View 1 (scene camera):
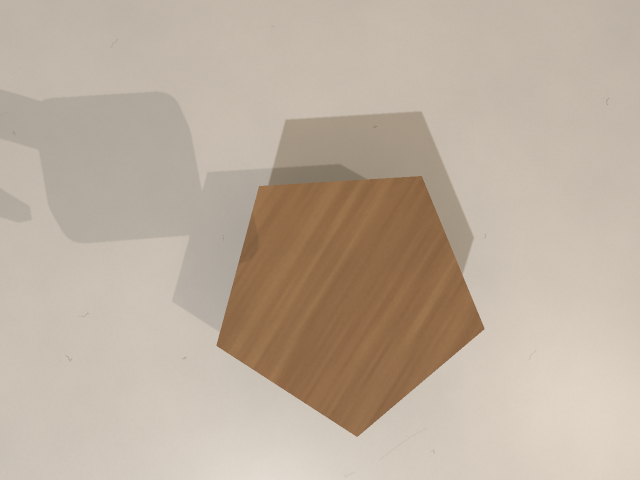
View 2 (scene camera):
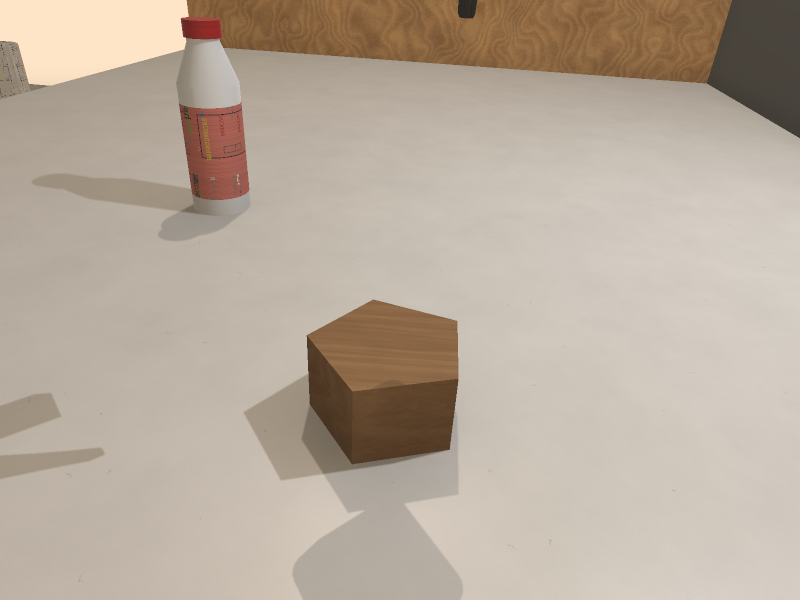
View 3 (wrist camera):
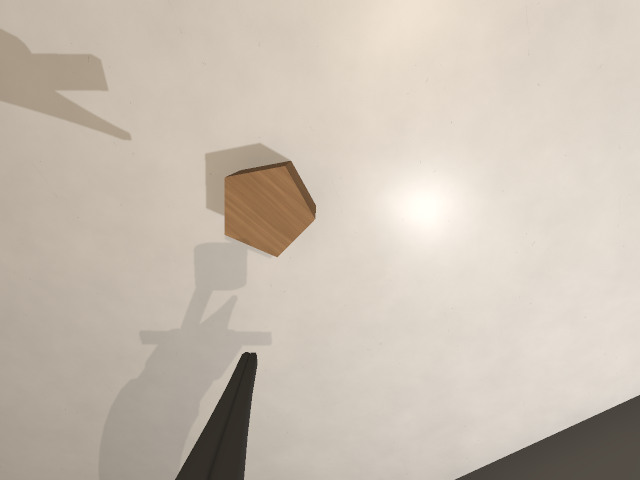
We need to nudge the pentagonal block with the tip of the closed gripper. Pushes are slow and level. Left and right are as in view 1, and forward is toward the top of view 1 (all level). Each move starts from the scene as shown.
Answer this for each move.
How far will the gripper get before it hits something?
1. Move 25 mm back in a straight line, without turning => All the way
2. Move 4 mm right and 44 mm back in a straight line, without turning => All the way
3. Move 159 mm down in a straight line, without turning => About 144 mm
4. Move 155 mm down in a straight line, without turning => About 143 mm
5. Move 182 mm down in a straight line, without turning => About 143 mm
